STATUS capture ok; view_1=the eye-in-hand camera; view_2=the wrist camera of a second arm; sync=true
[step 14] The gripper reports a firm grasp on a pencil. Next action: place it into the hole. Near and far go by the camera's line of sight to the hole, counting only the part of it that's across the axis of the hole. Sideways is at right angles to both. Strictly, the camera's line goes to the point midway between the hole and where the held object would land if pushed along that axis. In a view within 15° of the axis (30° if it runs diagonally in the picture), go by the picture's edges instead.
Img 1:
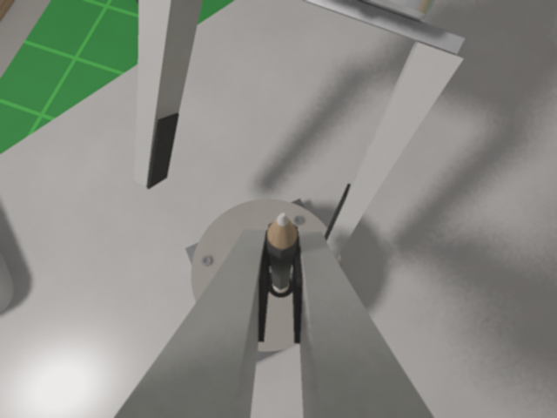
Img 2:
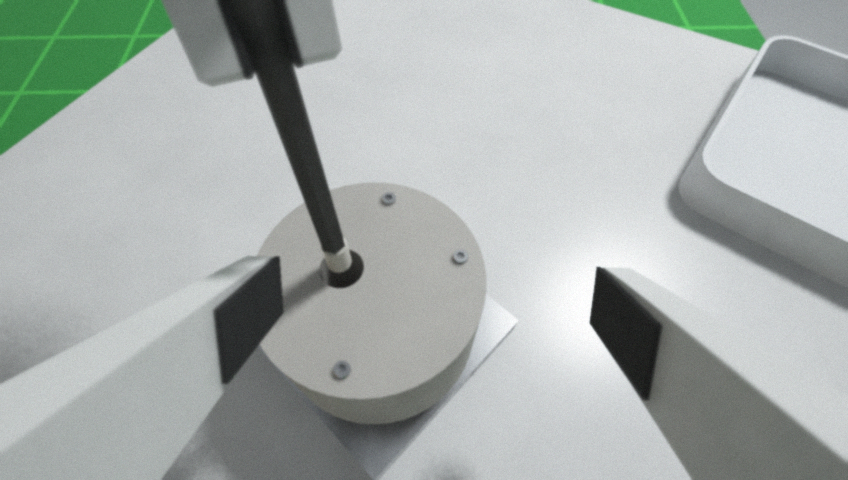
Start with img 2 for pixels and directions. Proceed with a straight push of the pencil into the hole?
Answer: Yes. It's lined up and straight, so guide it straight in.
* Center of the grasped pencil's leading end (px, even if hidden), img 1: (280, 284)
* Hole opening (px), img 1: (280, 283)
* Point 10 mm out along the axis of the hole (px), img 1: (280, 280)
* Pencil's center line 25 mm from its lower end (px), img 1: (280, 279)
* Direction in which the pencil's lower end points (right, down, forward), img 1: [0.02, 0.28, 0.96]
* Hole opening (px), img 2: (341, 268)
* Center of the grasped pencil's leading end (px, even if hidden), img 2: (339, 263)
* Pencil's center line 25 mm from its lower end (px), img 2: (326, 222)
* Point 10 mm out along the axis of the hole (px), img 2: (336, 253)
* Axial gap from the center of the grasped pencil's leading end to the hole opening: 1.5 mm
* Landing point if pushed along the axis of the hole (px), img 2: (340, 265)
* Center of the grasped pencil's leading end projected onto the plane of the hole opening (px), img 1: (280, 285)
